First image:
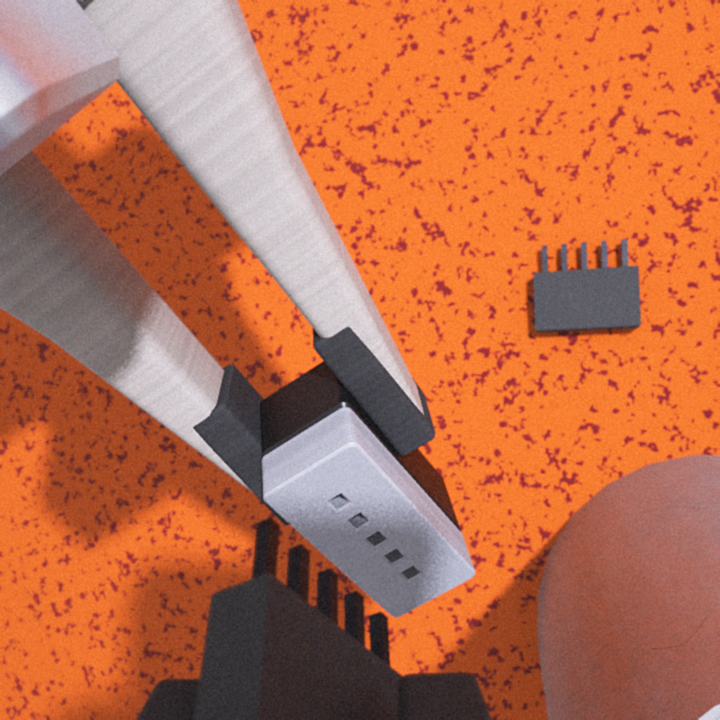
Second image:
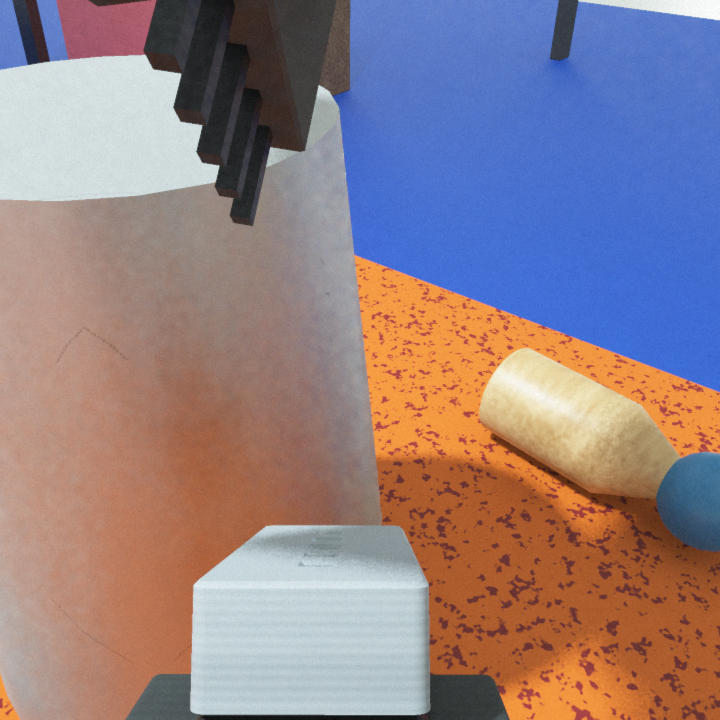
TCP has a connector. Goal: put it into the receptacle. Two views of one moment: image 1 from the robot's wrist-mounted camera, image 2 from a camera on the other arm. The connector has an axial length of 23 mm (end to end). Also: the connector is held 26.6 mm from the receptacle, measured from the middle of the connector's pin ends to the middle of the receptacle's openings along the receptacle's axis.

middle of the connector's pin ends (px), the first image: (327,573)
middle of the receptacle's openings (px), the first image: (376,540)
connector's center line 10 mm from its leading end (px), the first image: (326,670)
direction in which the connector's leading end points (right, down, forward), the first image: [-0.02, -0.67, 0.74]
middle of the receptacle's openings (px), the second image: (324,546)
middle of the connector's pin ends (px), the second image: (211,159)
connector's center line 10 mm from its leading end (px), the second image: (244,15)
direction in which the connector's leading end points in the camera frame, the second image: [-0.18, 0.97, -0.18]
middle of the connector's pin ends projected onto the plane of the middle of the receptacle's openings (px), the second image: (200,606)
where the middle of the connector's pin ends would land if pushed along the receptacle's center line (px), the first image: (307,415)
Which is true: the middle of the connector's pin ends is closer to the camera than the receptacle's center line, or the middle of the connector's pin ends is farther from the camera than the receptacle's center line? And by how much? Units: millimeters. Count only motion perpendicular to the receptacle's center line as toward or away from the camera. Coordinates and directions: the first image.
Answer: 25.7 mm closer
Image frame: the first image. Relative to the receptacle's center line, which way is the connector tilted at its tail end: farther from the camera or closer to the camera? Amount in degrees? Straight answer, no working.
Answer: 8.0° farther
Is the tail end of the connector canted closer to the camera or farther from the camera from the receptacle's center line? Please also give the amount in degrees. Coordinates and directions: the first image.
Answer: 8.0° farther
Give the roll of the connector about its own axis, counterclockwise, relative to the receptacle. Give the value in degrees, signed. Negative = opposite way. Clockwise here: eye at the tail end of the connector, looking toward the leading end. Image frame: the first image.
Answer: -1.4
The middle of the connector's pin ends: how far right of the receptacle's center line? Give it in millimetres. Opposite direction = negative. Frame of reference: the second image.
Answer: -8.7
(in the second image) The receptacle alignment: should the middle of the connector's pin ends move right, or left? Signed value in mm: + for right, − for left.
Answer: 8.7
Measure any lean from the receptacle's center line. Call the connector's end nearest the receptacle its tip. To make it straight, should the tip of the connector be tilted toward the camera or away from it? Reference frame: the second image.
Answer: The tip should be tilted 2.5° away from the camera.
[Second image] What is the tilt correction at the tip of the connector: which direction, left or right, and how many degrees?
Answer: Right, 10.7°
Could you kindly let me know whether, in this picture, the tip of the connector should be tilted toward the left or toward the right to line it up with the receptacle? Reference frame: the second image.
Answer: The tip should be tilted toward the right.
